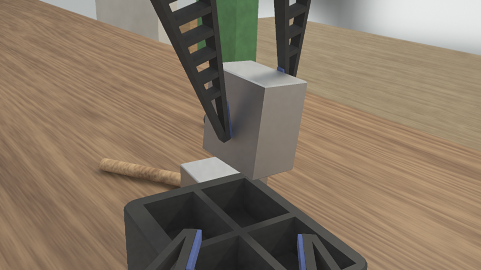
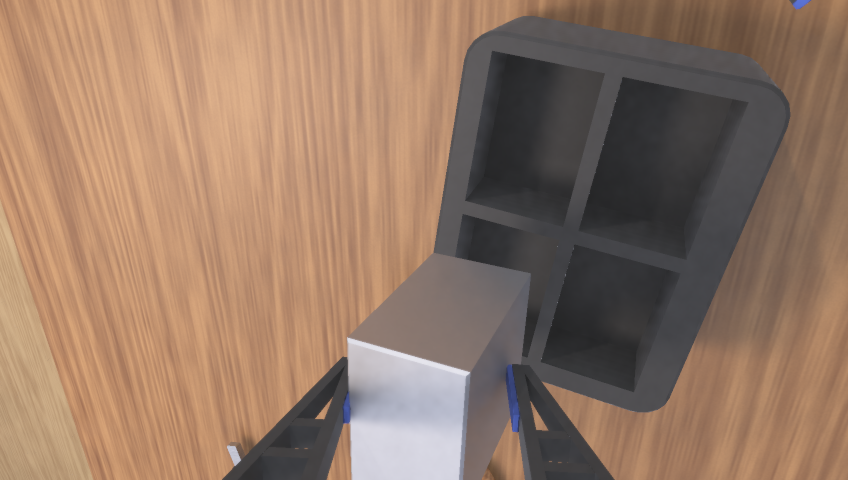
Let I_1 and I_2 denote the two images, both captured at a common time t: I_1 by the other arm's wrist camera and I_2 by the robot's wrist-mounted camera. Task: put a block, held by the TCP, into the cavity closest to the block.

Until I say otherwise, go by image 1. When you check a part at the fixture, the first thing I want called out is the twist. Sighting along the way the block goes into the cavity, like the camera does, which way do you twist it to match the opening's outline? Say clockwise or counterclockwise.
clockwise
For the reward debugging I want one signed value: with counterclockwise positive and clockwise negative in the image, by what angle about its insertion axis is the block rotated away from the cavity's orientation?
7°
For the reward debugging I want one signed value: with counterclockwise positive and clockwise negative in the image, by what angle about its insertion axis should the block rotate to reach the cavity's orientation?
-7°
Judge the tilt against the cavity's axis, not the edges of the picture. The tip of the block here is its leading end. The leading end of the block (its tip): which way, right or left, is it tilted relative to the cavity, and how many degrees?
Left, 5°
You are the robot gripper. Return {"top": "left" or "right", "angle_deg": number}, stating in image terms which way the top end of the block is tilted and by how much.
{"top": "right", "angle_deg": 5}
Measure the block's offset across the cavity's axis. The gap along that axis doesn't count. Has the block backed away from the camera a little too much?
No
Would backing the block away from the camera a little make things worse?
No
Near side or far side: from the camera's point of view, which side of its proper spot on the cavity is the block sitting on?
Near side
